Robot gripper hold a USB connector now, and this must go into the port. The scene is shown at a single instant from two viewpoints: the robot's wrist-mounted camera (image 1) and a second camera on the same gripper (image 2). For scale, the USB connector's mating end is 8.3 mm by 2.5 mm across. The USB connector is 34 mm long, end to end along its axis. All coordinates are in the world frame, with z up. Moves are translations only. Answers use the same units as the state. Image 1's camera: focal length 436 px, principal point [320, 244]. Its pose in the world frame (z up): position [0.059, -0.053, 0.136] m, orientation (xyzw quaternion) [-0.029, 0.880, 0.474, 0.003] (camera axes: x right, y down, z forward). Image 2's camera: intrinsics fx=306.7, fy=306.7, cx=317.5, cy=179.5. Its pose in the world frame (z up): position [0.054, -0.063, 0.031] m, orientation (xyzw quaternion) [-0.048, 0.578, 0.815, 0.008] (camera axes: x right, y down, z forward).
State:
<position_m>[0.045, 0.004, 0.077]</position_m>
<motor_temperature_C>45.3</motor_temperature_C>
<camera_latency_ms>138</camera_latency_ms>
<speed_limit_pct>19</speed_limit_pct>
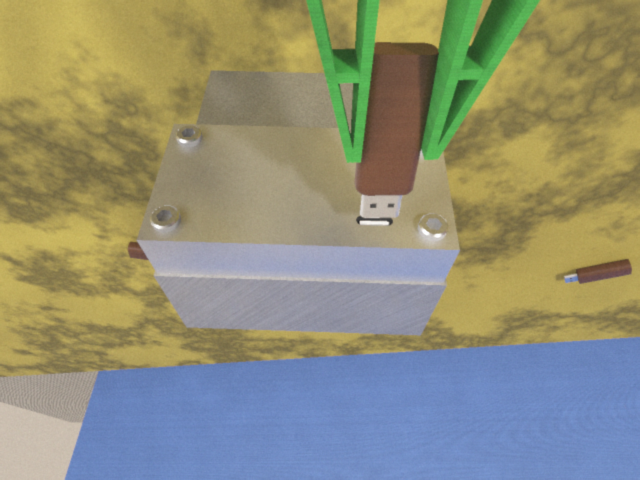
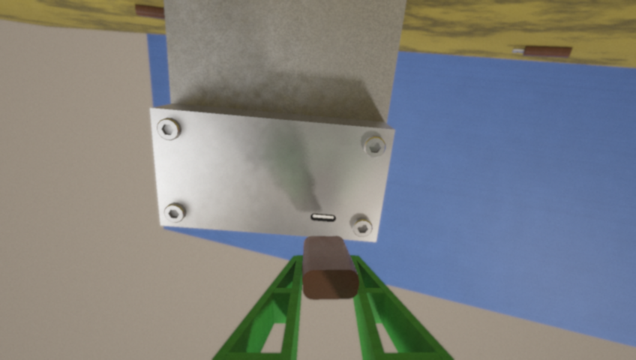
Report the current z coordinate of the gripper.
0.077
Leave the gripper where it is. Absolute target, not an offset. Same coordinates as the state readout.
[0.045, 0.004, 0.077]
